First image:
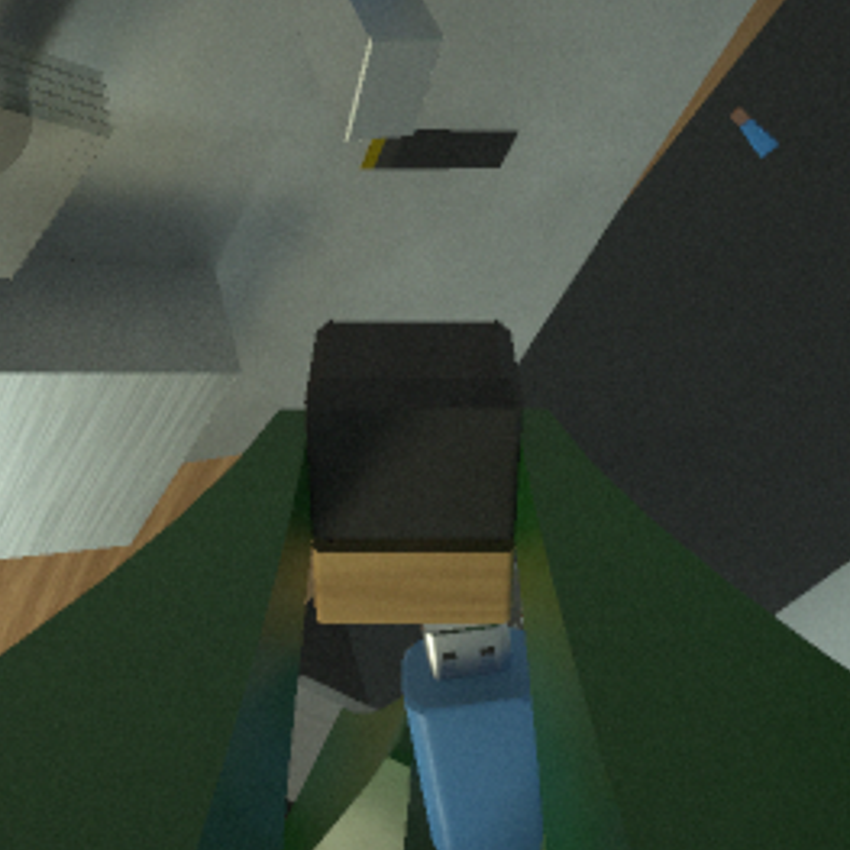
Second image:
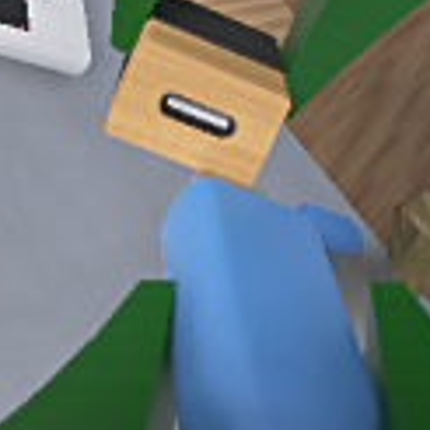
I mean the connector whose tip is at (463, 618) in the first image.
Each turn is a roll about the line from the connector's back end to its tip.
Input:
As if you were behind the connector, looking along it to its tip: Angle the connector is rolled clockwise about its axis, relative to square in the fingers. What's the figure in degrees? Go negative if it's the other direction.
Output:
27
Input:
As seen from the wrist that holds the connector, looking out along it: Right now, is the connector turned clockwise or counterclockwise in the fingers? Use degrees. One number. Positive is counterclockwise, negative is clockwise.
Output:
-27
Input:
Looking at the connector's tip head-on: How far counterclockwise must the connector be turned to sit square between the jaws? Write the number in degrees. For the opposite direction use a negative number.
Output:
-27
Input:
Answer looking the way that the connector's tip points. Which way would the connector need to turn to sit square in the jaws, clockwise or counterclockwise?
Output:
Counterclockwise
